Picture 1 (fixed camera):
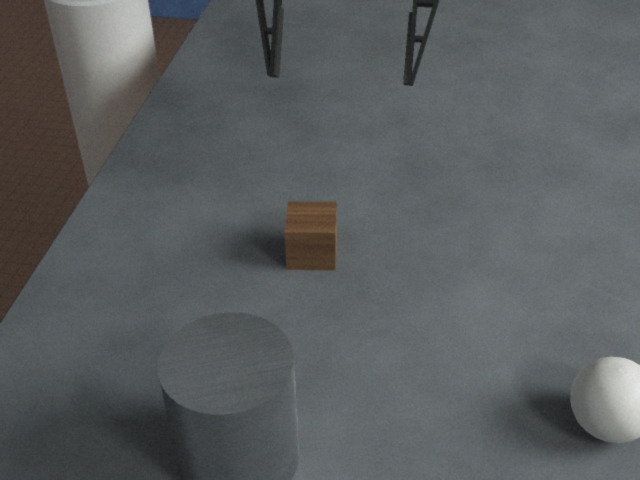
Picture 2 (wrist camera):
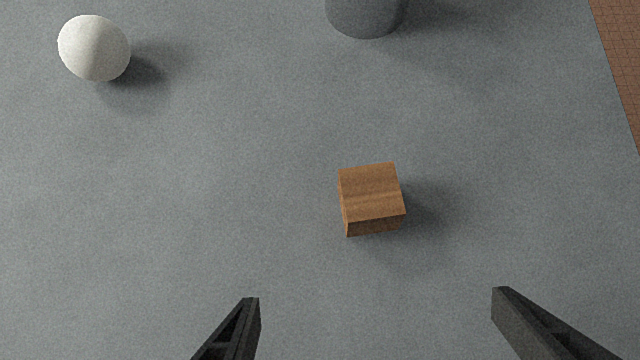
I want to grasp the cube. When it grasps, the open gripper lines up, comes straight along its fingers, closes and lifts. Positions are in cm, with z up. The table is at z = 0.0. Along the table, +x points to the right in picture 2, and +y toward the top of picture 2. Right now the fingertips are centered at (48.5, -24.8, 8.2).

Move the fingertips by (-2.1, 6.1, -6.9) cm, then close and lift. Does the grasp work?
No
